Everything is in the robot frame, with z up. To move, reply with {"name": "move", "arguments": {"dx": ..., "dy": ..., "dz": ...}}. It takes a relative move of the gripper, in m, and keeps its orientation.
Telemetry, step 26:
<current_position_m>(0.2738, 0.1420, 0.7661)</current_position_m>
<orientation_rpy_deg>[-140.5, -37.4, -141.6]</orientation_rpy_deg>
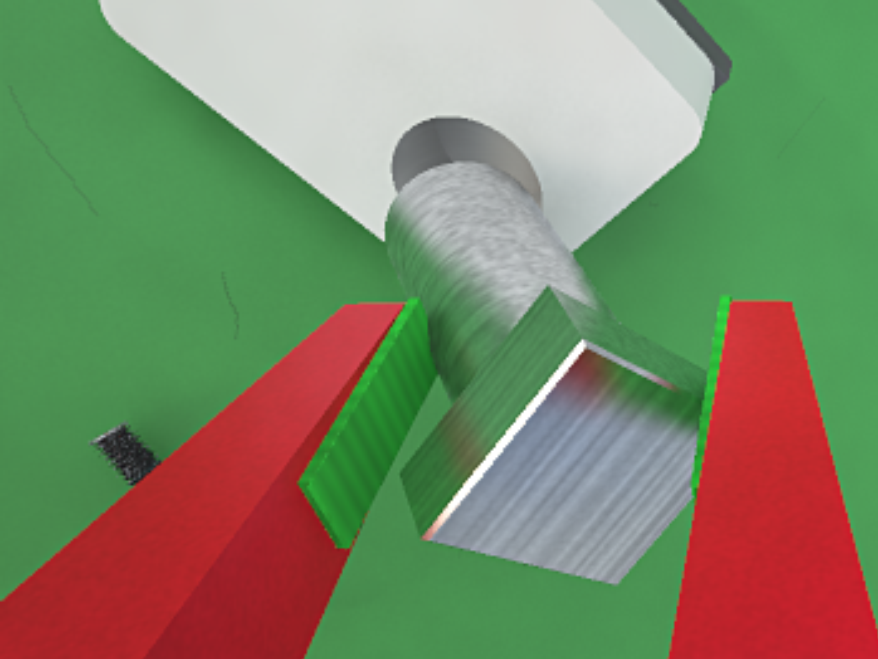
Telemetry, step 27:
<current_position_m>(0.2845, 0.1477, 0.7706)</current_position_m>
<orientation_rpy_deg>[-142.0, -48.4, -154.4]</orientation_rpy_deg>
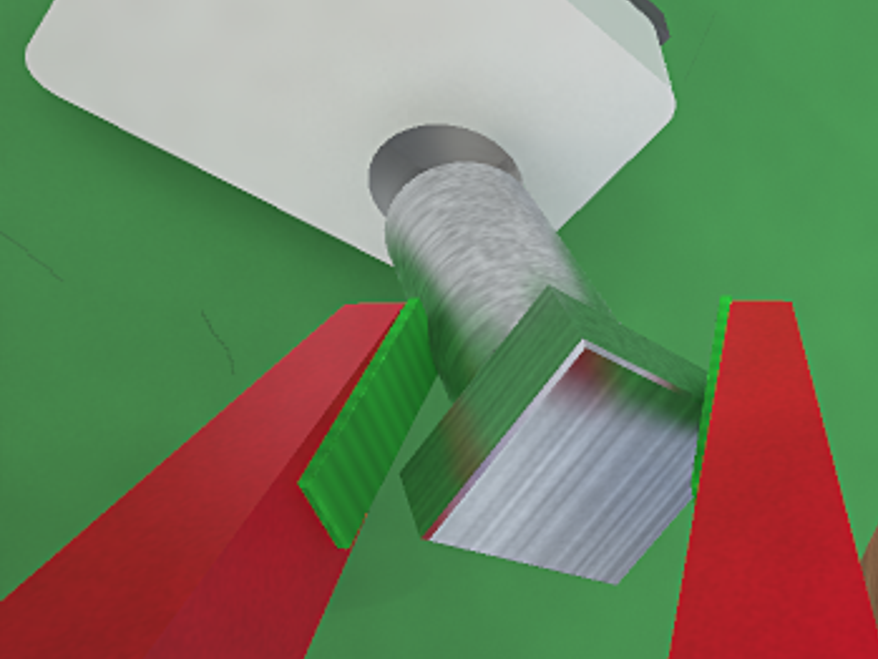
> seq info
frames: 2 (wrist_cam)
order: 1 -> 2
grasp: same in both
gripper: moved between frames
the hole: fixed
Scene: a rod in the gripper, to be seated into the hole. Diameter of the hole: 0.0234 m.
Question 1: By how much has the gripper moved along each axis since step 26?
(0.0107, 0.0057, 0.0045)
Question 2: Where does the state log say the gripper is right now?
(0.2845, 0.1477, 0.7706)
